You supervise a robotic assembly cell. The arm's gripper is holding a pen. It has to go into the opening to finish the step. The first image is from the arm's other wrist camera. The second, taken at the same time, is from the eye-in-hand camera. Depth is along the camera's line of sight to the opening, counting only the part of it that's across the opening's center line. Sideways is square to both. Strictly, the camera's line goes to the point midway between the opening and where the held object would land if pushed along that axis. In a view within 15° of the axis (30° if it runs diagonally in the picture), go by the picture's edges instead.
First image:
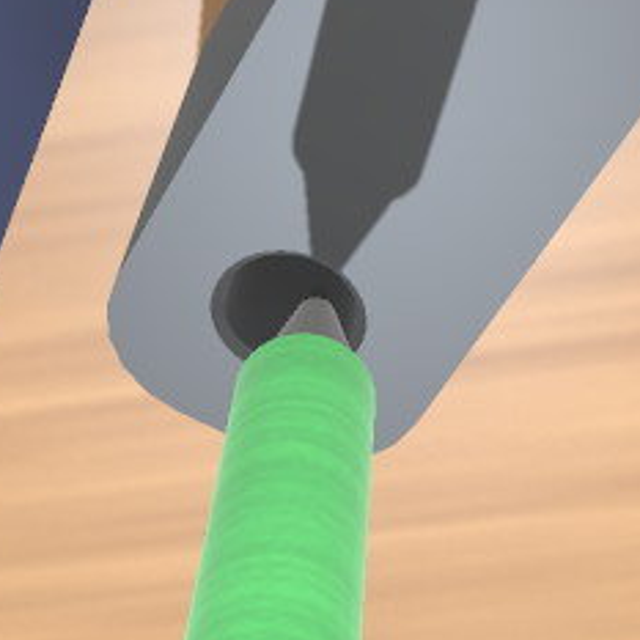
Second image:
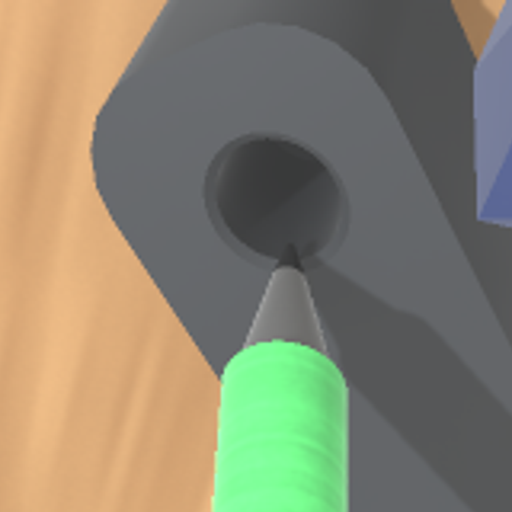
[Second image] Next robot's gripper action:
Tilt the pen's back end 9° left and 7° closer to the camera, pivoting on its leading end. Shift the pen 2.0 mm left and 3.0 mm closer to the camera. Then slide it straight in.

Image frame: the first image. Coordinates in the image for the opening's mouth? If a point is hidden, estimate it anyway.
(288, 315)

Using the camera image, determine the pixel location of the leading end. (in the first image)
(319, 290)

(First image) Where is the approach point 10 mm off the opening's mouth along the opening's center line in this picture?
(270, 393)

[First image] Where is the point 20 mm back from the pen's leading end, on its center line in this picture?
(303, 409)

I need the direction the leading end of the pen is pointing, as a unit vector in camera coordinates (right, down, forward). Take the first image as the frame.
[-0.12, -0.49, 0.87]

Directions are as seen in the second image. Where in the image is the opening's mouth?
(277, 205)

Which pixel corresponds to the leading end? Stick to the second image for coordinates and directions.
(290, 248)

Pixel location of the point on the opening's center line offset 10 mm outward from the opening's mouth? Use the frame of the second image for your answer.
(258, 261)

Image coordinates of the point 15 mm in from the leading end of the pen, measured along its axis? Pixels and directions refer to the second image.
(285, 365)

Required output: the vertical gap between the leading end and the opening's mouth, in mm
0.2

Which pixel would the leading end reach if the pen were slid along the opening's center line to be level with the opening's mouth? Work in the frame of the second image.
(290, 246)

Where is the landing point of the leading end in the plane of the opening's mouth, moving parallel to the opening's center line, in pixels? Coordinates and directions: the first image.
(319, 289)

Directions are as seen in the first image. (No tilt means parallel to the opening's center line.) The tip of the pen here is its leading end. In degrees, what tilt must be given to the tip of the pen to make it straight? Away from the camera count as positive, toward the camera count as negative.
-11°

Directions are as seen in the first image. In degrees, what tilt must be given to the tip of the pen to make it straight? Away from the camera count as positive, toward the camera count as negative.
-11°
